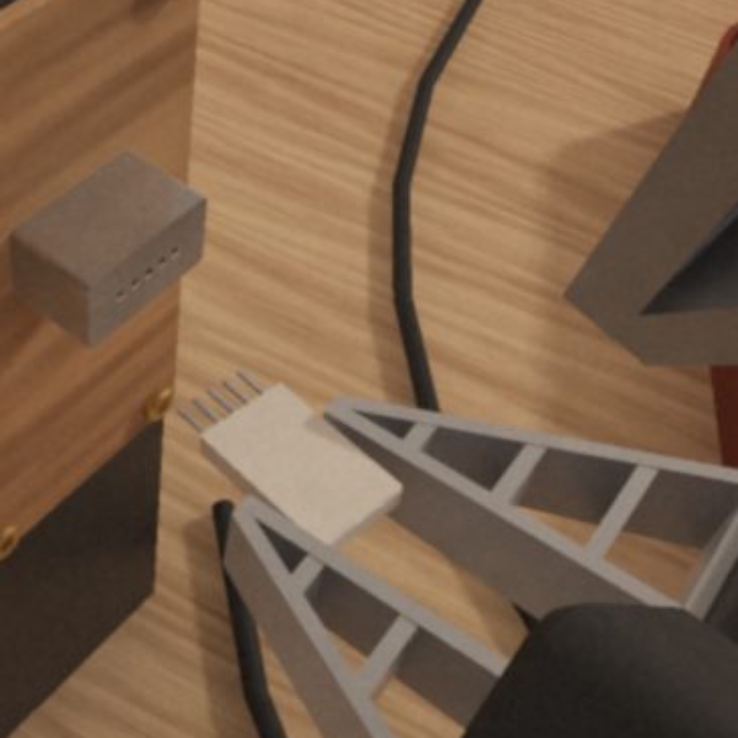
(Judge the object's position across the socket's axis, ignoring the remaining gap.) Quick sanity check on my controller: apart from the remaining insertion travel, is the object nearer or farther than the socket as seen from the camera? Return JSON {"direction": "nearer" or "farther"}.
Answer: {"direction": "farther"}
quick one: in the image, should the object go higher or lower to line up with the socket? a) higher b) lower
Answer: a
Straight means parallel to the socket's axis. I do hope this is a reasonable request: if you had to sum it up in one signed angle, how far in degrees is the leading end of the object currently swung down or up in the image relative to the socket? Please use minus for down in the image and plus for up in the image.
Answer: +6°
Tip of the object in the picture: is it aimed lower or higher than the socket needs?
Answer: higher
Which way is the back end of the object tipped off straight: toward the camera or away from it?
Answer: The back end is tipped toward the camera.
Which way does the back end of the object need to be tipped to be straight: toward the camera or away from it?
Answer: The back end needs to be tipped away from the camera.
